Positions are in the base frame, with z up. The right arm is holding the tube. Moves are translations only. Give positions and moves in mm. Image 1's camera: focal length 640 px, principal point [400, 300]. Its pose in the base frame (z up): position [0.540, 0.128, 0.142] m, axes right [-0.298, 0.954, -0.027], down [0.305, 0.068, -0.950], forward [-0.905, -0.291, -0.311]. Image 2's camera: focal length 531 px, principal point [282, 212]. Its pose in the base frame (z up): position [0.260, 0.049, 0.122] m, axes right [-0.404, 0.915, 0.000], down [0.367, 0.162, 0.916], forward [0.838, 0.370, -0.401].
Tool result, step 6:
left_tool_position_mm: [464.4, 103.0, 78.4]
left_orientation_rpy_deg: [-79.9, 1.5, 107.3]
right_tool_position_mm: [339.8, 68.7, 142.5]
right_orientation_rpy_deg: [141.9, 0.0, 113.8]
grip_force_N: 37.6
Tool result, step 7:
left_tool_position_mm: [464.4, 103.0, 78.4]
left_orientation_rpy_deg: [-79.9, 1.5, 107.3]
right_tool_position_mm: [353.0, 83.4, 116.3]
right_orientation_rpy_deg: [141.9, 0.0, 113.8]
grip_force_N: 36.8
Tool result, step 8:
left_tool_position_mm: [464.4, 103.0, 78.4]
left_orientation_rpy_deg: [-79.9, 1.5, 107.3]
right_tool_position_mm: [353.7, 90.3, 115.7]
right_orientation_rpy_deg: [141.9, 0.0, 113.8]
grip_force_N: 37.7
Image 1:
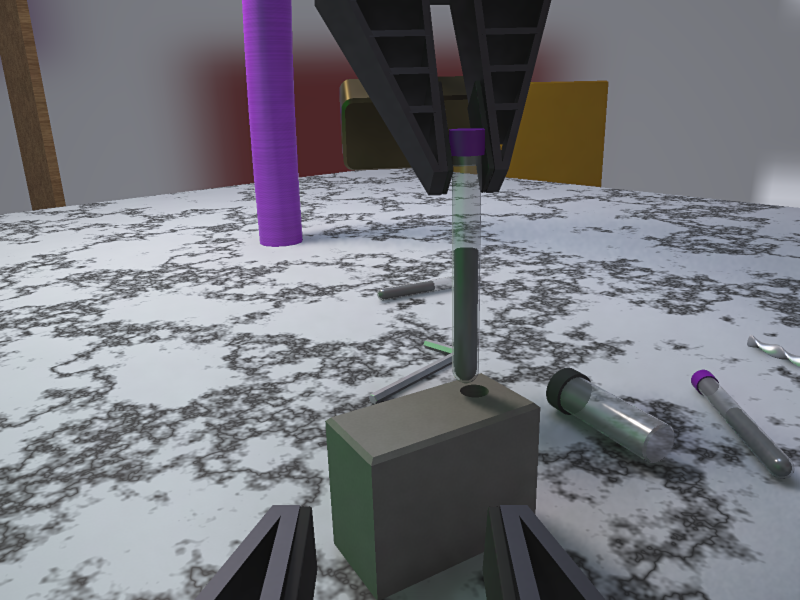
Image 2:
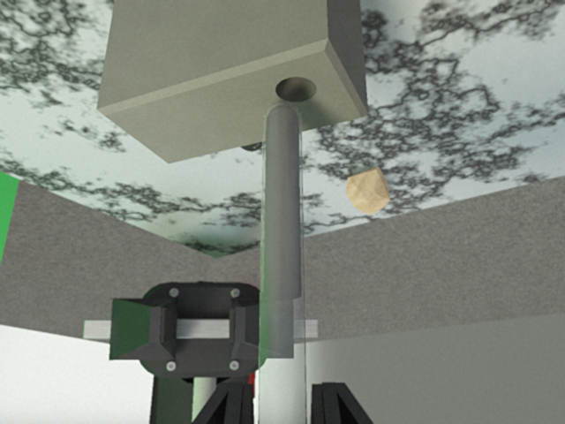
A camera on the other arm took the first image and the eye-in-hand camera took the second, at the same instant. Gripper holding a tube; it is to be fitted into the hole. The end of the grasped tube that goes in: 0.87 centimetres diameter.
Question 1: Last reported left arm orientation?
[-79.9, 1.5, 107.3]

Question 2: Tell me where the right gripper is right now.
[353.7, 90.3, 115.7]

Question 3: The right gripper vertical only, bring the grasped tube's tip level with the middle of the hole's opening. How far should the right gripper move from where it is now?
[0.0, 0.0, -3.8]

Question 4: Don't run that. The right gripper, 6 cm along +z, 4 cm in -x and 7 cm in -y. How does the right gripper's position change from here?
[-40.0, -70.0, 60.0]

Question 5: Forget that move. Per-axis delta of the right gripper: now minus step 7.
[0.7, 6.9, -0.6]
